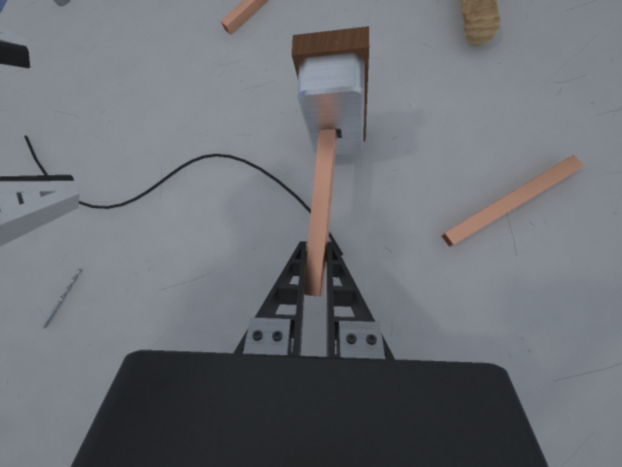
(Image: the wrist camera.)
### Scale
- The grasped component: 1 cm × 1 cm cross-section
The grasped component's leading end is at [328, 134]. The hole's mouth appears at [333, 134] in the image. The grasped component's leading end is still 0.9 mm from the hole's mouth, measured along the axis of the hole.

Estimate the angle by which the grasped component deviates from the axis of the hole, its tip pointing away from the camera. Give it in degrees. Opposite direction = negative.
0

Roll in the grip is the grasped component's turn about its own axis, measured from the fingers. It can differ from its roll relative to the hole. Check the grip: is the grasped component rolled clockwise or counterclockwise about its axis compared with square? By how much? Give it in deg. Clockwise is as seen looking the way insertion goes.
counterclockwise, 11°

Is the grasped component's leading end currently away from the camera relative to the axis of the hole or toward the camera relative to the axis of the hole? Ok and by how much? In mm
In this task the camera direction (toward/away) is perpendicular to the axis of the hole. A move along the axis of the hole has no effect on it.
toward, 1.3 mm

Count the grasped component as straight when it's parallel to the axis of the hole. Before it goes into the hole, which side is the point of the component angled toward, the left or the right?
It's angled toward the right.

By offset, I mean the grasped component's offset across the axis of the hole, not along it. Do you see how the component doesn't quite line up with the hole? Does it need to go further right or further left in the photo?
It needs to go further right.

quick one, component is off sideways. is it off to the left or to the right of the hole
to the left

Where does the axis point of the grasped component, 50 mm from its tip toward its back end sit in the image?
[321, 210]

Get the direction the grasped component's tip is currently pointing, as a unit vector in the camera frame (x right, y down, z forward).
[0.10, -0.97, 0.22]

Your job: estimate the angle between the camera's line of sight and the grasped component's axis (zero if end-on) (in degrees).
58°

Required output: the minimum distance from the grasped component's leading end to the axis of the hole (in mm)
3.3 mm
